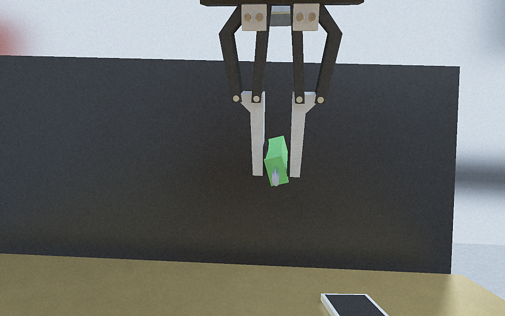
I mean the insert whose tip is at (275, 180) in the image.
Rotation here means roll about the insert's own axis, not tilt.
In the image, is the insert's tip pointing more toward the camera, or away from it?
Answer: Toward
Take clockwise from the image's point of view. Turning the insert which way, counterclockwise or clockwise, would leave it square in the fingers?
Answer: Clockwise
